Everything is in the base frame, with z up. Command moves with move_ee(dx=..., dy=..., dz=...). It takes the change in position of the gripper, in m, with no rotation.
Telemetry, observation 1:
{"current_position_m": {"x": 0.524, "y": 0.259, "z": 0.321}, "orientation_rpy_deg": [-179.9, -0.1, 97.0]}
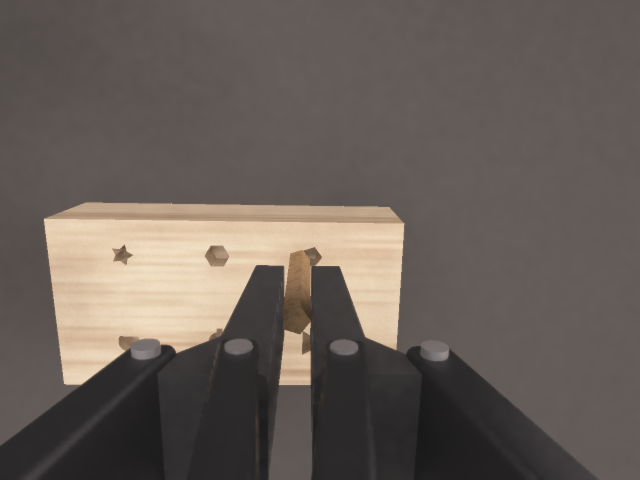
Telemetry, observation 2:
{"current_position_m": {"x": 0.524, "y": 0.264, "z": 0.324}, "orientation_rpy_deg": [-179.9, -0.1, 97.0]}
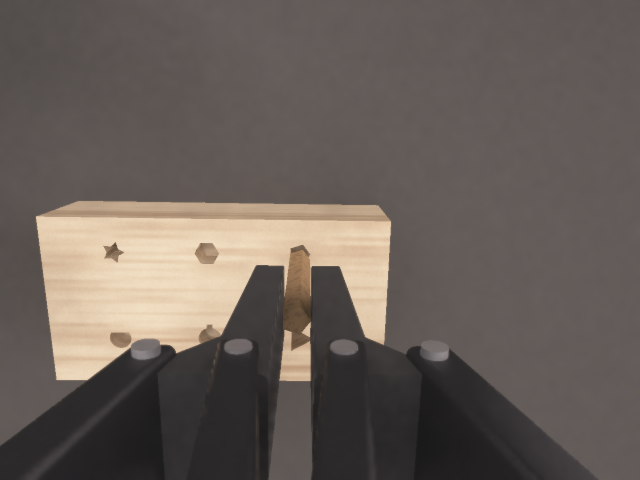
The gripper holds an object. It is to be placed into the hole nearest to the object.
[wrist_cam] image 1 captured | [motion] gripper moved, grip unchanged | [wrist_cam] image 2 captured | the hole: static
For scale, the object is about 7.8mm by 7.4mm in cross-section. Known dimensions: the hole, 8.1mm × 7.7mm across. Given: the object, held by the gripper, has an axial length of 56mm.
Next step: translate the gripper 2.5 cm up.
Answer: move_ee(dx=0.000, dy=0.000, dz=0.025)
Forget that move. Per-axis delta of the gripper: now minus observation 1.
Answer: {"x": 0.000, "y": 0.005, "z": 0.003}
